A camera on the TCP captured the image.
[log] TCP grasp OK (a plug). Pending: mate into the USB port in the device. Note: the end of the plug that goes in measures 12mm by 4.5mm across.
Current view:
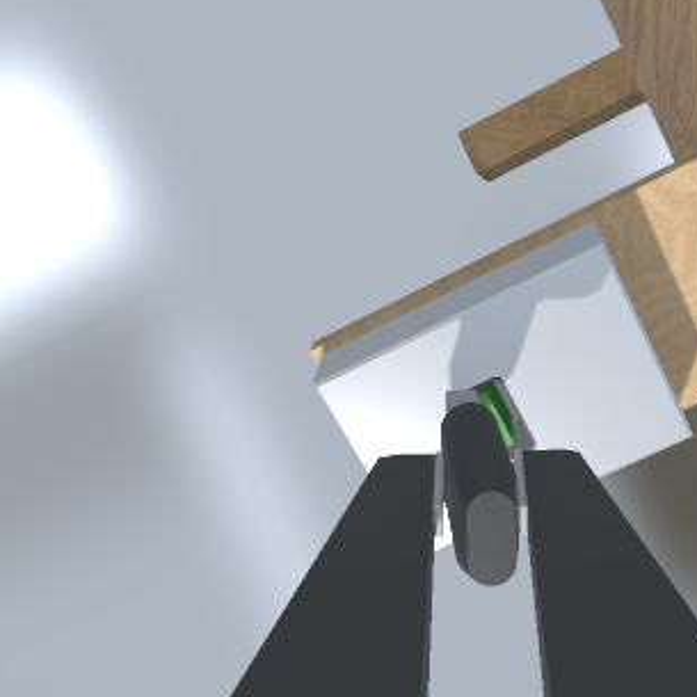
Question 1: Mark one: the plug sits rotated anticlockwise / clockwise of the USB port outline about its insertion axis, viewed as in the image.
clockwise

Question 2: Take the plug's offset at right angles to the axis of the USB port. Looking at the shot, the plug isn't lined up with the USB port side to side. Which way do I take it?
Right

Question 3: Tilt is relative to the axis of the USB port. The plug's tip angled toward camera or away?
away

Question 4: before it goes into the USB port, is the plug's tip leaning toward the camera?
no

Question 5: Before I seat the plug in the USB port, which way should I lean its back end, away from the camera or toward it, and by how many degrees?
Away from the camera, by 2.1 degrees.

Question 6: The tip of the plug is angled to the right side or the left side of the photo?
It is angled to the left side.
